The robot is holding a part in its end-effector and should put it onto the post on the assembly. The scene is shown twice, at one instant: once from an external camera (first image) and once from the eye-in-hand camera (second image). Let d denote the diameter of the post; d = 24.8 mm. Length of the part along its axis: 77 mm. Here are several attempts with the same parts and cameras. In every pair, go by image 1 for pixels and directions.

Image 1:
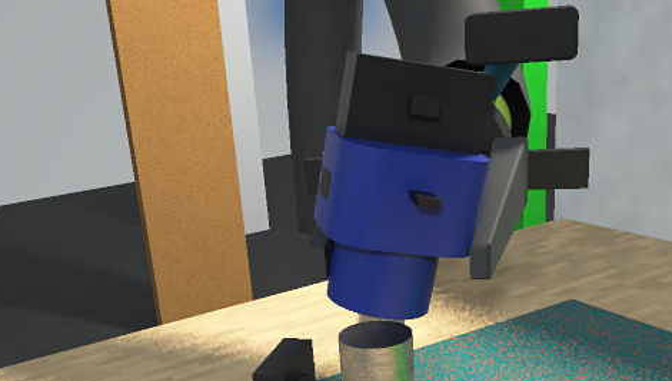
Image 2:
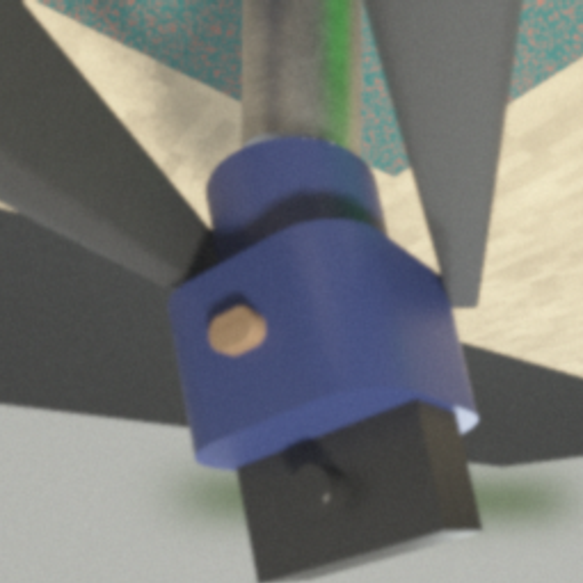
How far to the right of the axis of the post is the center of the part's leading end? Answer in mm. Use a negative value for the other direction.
1.3
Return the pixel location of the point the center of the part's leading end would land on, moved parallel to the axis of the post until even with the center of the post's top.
(378, 327)
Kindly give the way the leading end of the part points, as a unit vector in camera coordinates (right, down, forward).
[-0.15, 0.93, 0.32]
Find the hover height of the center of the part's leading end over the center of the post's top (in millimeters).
9.5 mm

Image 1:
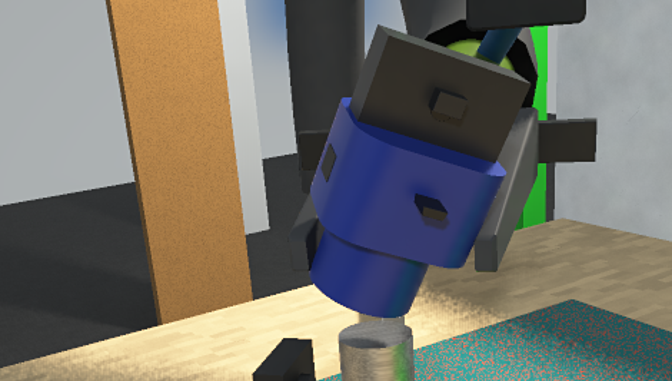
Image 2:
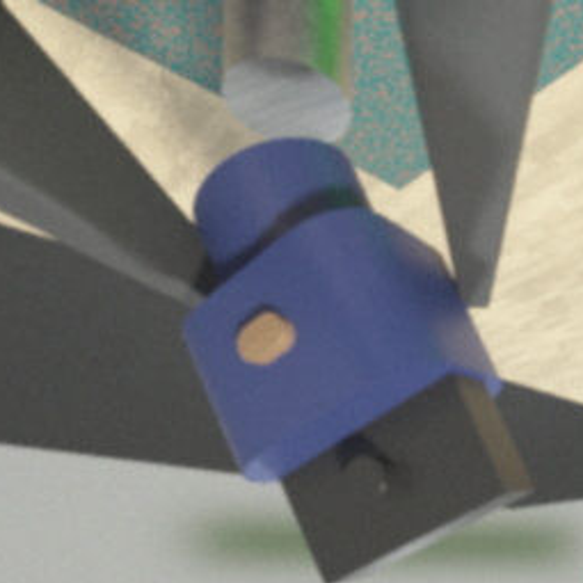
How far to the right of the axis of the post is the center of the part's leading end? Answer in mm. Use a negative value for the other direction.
-4.0
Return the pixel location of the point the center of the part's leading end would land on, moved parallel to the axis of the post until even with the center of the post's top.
(363, 339)
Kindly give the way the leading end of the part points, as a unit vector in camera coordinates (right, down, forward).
[-0.32, 0.84, 0.43]
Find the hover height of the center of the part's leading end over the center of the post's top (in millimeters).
17.3 mm

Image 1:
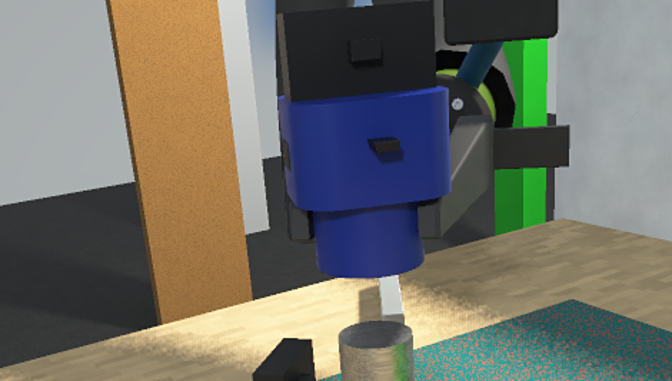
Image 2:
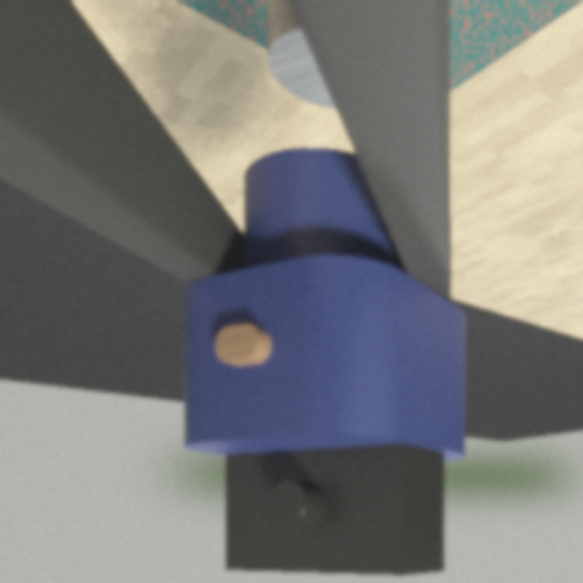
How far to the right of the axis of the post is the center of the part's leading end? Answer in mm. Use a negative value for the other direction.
0.0
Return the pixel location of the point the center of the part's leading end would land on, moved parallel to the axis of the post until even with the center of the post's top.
(375, 334)
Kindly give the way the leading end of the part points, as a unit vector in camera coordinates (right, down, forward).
[0.08, 0.94, 0.34]
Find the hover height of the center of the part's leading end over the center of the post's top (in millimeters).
24.8 mm

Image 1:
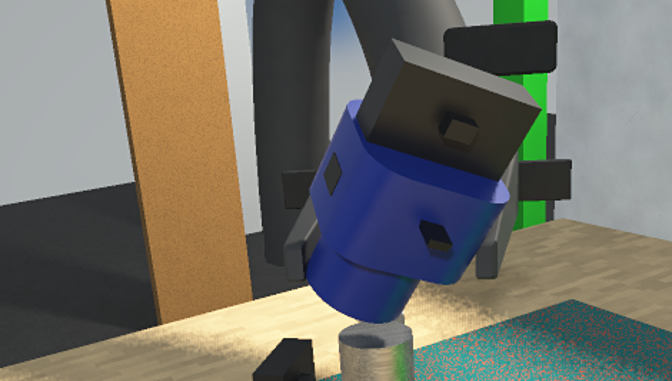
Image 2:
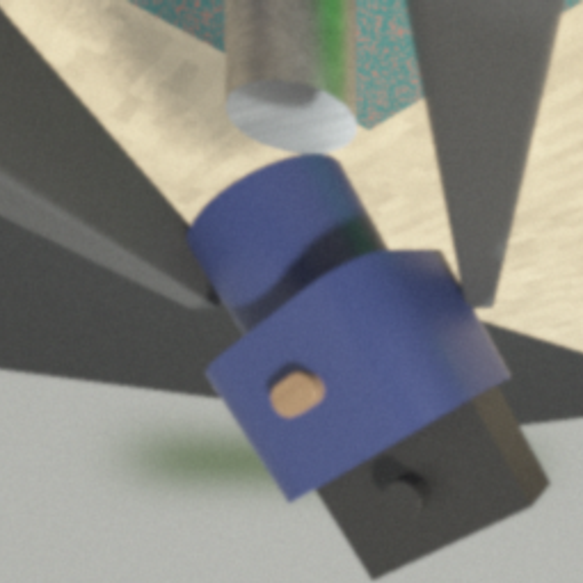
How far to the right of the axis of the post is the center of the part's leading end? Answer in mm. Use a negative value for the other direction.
-5.8
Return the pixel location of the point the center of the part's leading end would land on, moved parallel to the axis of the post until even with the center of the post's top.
(357, 335)
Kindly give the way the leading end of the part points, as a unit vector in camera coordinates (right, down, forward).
[-0.38, 0.74, 0.55]
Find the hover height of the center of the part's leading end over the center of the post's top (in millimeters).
16.5 mm

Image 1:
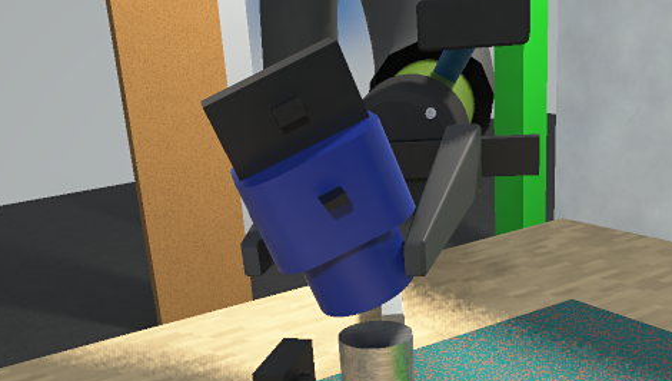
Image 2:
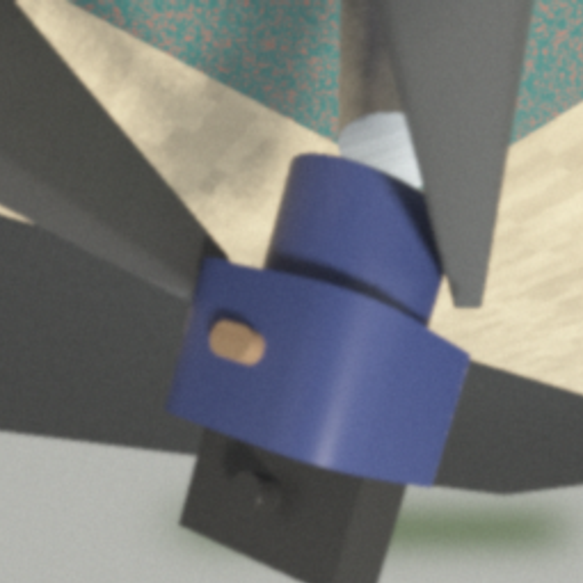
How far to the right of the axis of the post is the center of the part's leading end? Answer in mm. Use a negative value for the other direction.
-1.5
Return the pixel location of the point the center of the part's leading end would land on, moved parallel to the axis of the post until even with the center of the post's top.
(370, 326)
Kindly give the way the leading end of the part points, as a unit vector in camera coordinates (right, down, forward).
[0.41, 0.82, 0.40]
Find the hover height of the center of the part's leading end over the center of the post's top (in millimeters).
13.9 mm
